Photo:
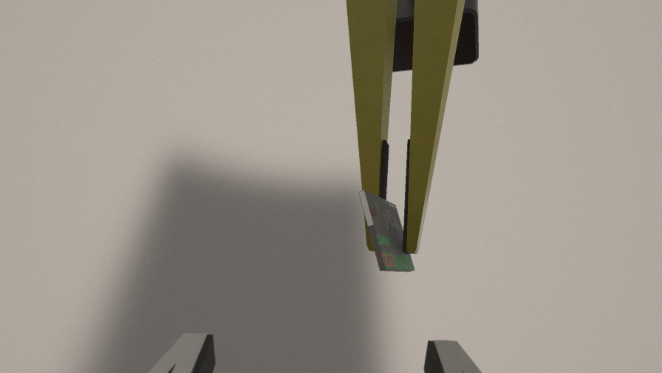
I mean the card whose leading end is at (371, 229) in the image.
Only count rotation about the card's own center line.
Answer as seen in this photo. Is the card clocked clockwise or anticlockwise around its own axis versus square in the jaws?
anticlockwise
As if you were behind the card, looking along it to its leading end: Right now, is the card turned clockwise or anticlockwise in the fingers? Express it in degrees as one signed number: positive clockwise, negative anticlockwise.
+19
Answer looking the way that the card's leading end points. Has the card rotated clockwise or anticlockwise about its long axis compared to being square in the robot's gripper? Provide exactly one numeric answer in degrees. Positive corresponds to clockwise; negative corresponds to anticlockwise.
+19
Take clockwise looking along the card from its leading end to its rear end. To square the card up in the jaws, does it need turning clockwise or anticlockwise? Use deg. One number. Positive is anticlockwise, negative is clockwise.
-19
